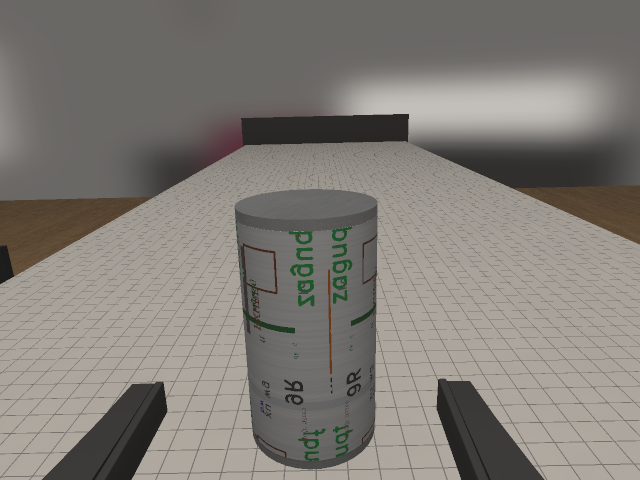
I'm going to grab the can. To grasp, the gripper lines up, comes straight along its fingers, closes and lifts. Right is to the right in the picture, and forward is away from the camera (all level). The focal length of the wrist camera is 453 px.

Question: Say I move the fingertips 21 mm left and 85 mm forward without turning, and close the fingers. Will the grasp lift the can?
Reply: No

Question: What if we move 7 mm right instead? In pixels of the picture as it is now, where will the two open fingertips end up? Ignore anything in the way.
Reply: [190, 395] and [462, 393]
